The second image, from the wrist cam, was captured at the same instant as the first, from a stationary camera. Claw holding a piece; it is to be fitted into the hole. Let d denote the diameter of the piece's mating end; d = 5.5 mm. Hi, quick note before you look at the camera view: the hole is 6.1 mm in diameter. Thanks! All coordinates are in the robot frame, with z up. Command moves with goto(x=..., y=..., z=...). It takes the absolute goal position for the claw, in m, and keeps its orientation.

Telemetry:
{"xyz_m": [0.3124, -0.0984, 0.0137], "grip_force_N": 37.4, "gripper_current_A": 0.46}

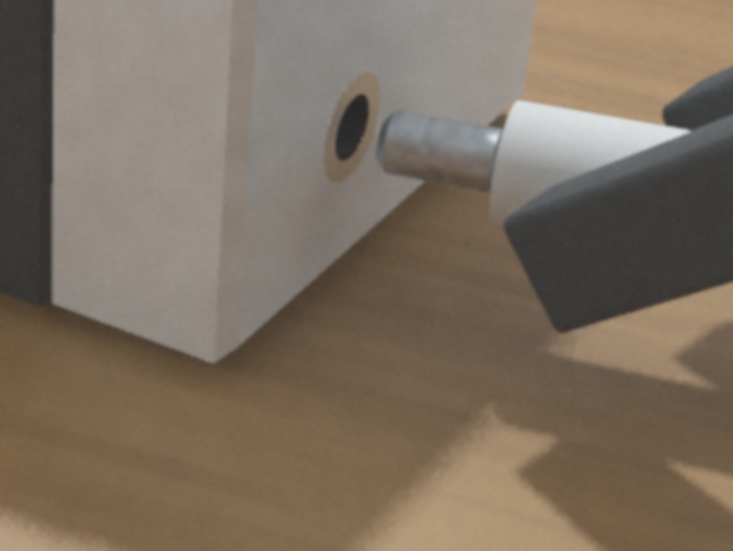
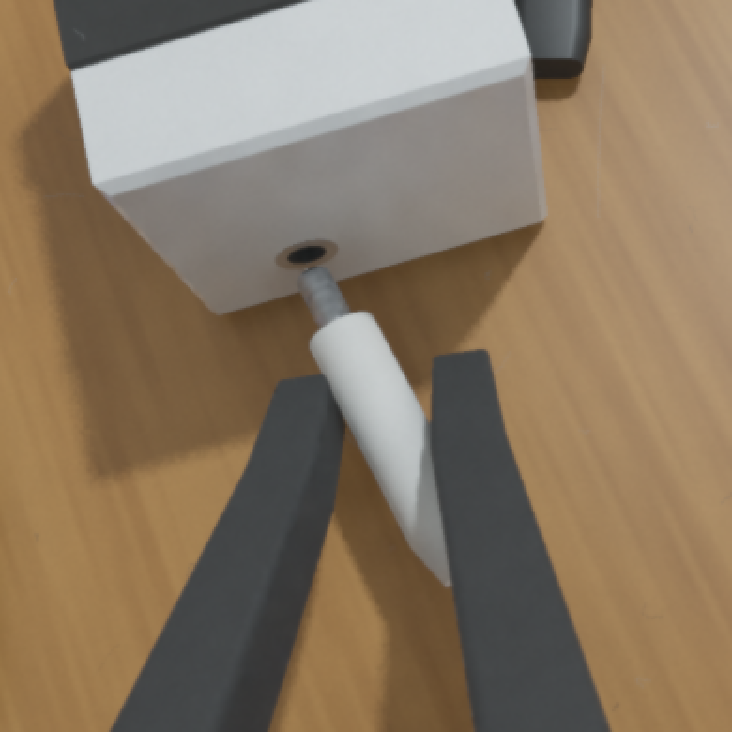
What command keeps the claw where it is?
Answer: goto(x=0.3124, y=-0.0984, z=0.0137)
